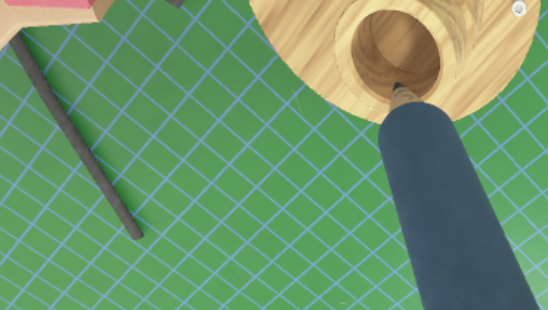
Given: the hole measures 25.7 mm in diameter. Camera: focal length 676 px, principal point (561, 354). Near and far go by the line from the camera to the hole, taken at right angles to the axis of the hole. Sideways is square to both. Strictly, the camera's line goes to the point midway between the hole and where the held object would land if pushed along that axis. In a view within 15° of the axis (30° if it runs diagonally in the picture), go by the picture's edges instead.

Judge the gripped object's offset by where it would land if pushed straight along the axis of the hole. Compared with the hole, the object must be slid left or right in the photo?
Left
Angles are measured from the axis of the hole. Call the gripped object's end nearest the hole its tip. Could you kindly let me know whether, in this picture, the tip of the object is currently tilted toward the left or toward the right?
The tip is tilted toward the left.
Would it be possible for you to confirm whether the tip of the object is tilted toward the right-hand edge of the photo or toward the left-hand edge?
It is tilted toward the left-hand edge.
